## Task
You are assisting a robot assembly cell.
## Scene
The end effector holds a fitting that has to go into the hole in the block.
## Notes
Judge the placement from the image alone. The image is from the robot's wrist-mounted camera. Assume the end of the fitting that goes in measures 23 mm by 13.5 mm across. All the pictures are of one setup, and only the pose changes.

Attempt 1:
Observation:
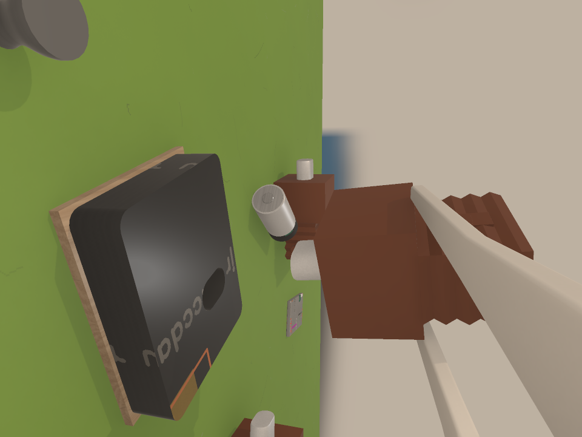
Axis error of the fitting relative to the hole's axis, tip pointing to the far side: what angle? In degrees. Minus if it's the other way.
3.7

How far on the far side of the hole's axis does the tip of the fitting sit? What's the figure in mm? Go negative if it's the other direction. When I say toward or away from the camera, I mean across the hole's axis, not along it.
0.3

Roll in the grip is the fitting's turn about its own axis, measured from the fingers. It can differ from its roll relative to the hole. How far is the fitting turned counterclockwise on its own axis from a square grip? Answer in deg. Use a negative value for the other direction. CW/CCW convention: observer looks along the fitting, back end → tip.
0.0
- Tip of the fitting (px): (297, 260)
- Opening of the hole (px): (214, 288)
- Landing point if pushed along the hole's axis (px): (218, 254)
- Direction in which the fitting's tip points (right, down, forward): [-0.95, 0.07, 0.30]

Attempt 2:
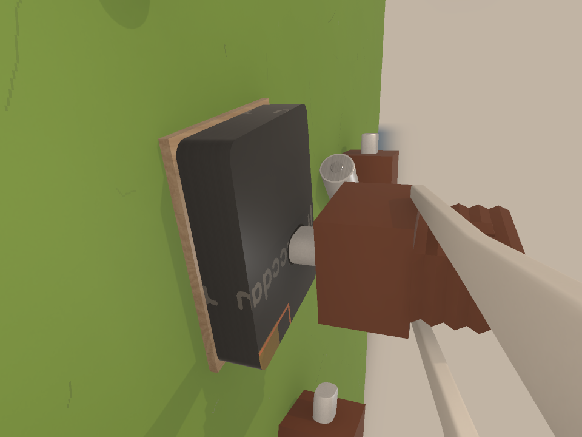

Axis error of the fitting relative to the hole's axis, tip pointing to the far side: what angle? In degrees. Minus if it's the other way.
0.0

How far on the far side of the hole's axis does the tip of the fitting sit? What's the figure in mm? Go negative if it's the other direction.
-0.3

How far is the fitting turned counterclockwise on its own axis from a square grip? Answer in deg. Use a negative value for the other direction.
-2.5
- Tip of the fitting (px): (296, 244)
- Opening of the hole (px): (296, 243)
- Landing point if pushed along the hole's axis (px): (296, 244)
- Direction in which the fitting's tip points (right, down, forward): [-0.94, -0.07, 0.34]

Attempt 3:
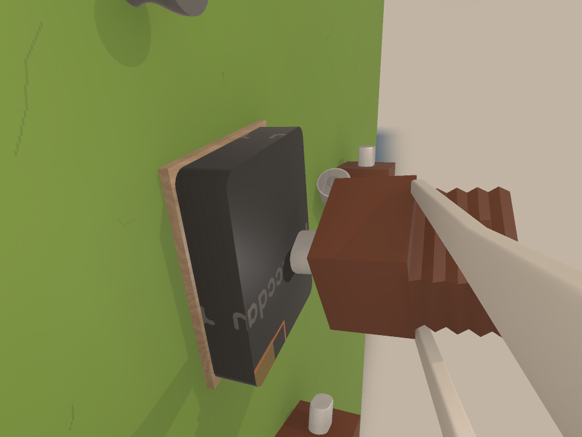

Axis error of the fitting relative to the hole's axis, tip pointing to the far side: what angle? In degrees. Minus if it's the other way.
2.8

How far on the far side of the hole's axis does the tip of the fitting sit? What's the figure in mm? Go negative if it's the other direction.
-3.3

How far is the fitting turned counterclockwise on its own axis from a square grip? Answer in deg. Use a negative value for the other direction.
16.9
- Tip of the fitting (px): (298, 251)
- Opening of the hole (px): (292, 261)
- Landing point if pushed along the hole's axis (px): (291, 250)
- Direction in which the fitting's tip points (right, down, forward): [-0.92, 0.00, 0.38]
